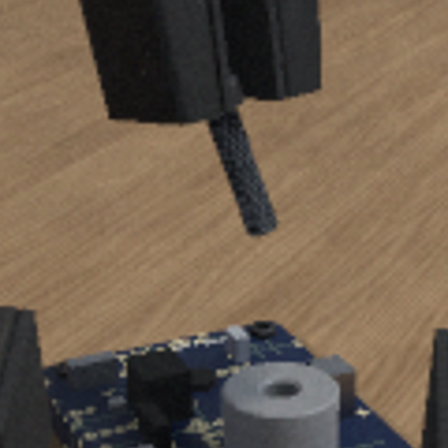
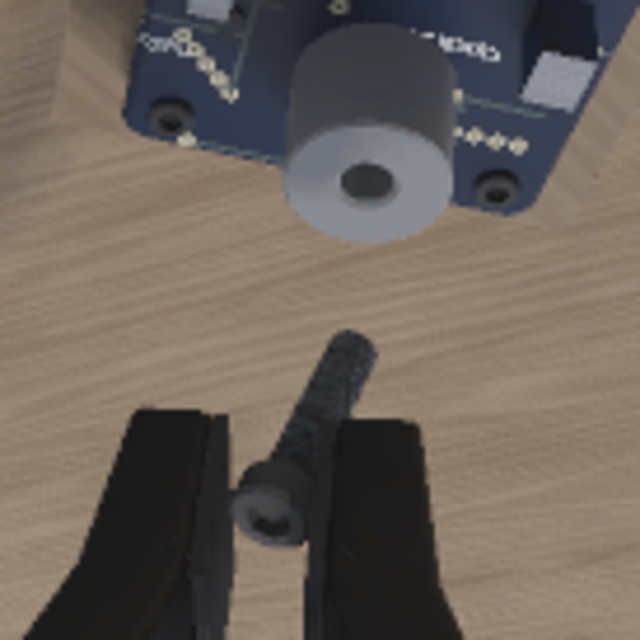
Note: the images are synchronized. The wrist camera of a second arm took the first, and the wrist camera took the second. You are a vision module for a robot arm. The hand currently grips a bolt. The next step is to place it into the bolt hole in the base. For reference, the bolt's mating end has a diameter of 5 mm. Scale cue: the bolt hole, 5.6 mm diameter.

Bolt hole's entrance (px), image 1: (280, 387)
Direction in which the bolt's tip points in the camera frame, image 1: [0.35, 0.82, 0.45]
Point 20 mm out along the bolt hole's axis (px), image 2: (356, 336)
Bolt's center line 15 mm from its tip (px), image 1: (230, 138)
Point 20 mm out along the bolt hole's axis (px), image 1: (280, 267)
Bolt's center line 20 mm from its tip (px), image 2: (281, 493)
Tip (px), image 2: (353, 349)
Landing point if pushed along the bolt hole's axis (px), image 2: (367, 159)

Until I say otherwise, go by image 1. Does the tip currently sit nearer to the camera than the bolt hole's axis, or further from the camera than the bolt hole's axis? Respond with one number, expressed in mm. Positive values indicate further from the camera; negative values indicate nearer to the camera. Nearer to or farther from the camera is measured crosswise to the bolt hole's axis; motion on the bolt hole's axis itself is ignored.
3.0

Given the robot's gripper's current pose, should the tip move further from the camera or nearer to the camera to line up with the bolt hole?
Nearer
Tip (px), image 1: (263, 229)
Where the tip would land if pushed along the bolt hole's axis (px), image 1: (264, 378)
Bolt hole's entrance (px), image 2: (366, 186)

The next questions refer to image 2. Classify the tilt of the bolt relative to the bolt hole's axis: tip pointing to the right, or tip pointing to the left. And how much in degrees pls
Right, 16 degrees

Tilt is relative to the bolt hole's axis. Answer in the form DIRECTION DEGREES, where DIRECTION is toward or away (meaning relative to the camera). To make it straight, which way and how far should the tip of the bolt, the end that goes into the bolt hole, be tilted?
toward 9

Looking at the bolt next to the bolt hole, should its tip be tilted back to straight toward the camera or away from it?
Its tip should be tilted back toward the camera.
